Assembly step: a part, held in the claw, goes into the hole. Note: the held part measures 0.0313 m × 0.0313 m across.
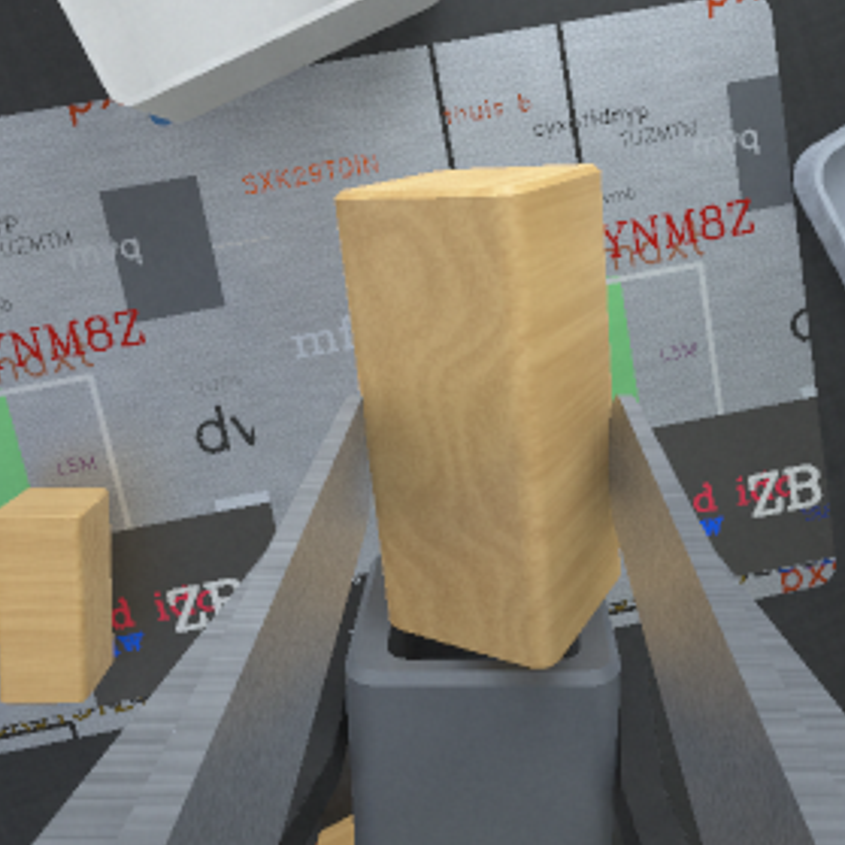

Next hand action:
Tilt the part's back end 5° right, pivoting on its tip. Twist it 30° counterclockwise, as seen from its back end. Move the part 4 mm left and 4 mm to the far side. Then push it straight in.
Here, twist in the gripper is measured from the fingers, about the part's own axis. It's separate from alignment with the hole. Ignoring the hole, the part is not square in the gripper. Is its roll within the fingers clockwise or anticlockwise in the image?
Clockwise
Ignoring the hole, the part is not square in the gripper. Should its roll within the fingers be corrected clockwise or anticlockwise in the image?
Anticlockwise
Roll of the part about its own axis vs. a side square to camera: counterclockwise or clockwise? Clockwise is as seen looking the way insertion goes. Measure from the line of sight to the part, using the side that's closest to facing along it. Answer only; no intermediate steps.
Clockwise
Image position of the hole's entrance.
(484, 601)
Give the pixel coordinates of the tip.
(508, 599)
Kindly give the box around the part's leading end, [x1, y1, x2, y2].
[390, 543, 619, 673]
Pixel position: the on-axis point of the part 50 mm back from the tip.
(484, 320)
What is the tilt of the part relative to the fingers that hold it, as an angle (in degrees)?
91°
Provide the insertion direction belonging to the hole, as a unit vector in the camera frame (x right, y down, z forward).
[0.00, 0.96, 0.27]
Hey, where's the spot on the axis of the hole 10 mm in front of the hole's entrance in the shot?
(484, 551)
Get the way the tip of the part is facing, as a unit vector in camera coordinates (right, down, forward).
[0.08, 0.96, 0.26]
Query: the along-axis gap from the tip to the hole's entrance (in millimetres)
3 mm
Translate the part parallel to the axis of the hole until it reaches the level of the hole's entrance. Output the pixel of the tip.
(508, 615)
